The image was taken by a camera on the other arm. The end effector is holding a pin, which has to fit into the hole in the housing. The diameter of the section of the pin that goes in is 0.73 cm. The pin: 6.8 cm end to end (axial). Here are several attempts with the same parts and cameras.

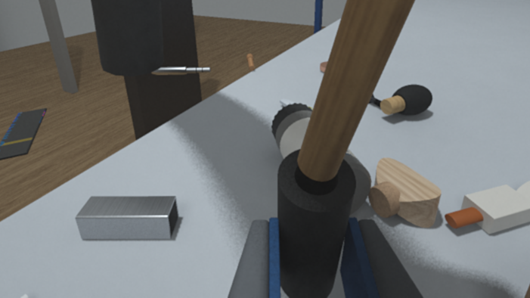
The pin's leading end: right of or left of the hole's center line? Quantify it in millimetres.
0.1 mm left
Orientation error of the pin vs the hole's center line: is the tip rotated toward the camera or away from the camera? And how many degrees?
2° away
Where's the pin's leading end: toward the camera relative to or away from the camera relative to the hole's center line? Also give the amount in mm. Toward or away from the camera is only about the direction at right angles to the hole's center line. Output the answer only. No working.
0.2 mm toward
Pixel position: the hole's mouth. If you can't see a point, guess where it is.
[316, 176]
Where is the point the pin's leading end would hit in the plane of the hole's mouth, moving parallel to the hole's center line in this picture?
[315, 176]
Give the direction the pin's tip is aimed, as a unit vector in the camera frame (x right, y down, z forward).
[-0.14, 0.79, 0.60]

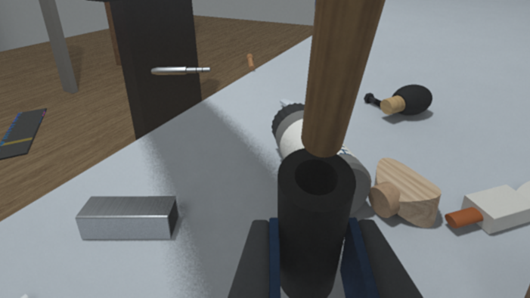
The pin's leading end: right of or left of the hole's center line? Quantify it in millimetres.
0.2 mm right
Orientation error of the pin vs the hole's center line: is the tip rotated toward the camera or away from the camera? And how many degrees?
12° away
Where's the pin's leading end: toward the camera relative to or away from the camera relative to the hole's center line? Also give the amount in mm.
1.6 mm away
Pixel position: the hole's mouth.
[316, 176]
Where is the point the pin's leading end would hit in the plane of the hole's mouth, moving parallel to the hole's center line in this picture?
[318, 169]
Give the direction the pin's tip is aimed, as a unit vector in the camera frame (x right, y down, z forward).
[0.02, 0.70, 0.71]

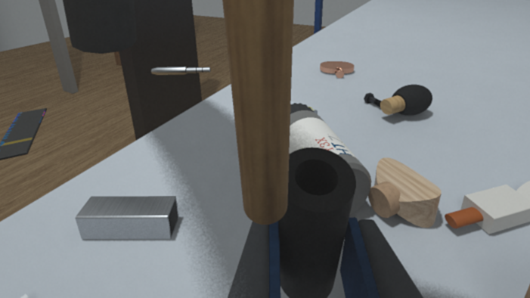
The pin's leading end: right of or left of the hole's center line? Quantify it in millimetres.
8.6 mm left
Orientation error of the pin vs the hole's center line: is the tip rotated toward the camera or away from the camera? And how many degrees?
0°
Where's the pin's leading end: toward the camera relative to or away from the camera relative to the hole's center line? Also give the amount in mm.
7.7 mm toward
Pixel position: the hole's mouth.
[316, 176]
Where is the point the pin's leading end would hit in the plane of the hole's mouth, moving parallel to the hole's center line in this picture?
[265, 210]
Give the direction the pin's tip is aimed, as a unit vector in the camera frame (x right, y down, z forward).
[0.02, 0.83, 0.55]

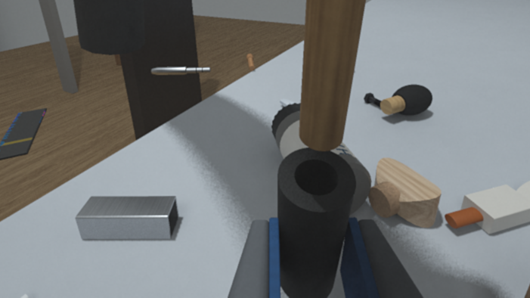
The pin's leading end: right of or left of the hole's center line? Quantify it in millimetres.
0.0 mm
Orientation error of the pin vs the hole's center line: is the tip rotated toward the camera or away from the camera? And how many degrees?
0°
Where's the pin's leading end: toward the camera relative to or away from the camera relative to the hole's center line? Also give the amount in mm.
0.0 mm
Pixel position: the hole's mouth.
[316, 176]
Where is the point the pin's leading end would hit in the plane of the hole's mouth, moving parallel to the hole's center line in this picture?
[316, 176]
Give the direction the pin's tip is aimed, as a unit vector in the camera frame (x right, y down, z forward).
[0.02, 0.83, 0.55]

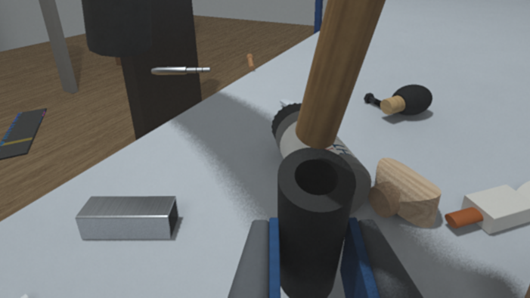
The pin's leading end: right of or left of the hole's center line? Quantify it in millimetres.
1.1 mm left
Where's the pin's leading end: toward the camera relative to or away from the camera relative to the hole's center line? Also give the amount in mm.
2.8 mm away
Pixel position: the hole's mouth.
[316, 176]
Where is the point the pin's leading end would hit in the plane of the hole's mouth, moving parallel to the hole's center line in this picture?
[311, 163]
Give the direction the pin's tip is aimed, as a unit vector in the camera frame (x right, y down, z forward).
[-0.13, 0.82, 0.56]

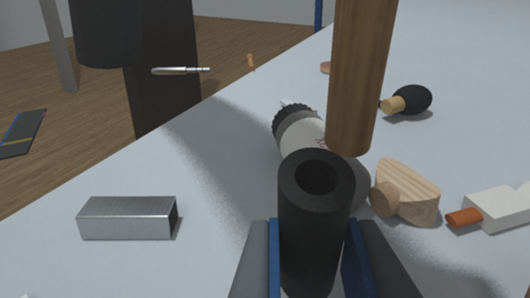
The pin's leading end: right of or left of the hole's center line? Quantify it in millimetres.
4.3 mm right
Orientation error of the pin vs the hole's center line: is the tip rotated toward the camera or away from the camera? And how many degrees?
2° toward
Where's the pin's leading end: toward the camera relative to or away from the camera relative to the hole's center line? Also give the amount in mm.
0.9 mm toward
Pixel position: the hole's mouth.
[316, 176]
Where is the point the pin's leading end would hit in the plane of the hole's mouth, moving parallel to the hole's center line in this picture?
[339, 185]
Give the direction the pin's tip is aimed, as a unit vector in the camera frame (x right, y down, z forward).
[0.03, 0.85, 0.52]

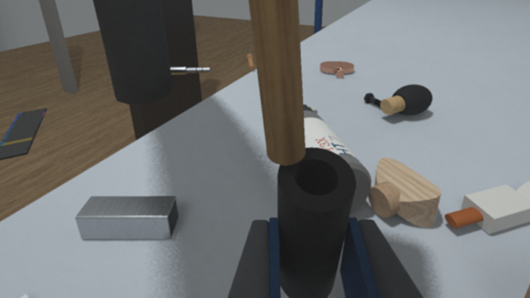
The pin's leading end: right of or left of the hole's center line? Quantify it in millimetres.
5.8 mm left
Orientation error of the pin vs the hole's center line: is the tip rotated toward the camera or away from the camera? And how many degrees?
7° toward
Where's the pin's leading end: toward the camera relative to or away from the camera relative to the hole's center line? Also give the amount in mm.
1.9 mm away
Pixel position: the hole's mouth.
[316, 176]
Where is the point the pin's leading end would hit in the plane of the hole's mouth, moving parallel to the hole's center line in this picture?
[286, 164]
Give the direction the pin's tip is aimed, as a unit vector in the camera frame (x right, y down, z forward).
[0.09, 0.89, 0.44]

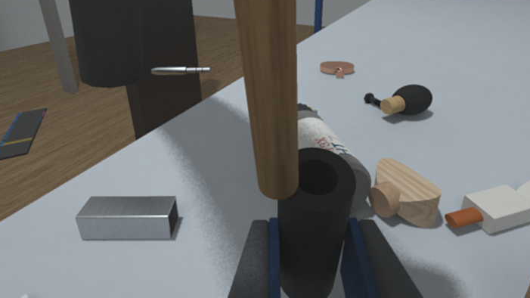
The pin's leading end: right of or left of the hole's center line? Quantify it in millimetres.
6.8 mm left
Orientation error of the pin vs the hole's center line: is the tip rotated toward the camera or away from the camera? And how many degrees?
1° away
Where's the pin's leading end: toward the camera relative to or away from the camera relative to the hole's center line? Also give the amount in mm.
2.8 mm toward
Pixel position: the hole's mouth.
[316, 176]
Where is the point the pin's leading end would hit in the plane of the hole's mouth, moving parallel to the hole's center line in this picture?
[278, 185]
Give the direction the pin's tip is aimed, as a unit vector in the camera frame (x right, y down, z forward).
[0.07, 0.82, 0.57]
